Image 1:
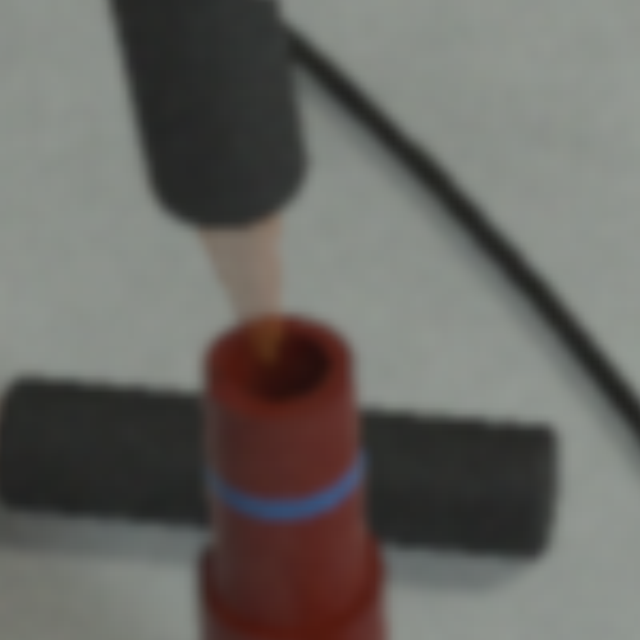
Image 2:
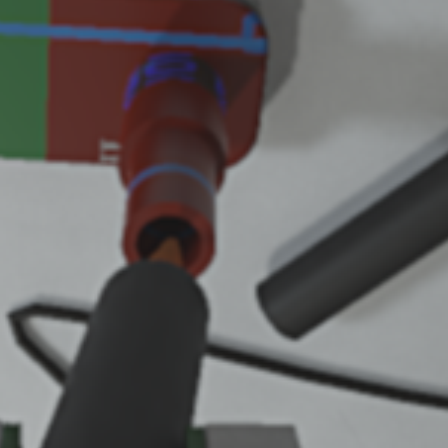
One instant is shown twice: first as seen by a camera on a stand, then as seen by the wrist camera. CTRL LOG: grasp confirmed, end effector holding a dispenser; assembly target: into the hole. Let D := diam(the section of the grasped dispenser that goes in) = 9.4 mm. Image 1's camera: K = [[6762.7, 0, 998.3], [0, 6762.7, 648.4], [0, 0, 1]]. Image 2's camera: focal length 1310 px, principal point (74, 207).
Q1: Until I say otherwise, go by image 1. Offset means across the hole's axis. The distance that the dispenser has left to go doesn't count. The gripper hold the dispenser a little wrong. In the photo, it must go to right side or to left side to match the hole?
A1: Right side
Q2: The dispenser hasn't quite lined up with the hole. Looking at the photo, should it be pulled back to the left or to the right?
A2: It should be pulled back to the right.
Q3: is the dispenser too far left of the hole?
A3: yes
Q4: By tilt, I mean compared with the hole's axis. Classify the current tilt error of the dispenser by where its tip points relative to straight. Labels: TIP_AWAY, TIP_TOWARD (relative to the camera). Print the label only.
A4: TIP_AWAY
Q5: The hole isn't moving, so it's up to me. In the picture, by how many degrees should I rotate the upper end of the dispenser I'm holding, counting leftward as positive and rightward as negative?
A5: -5°
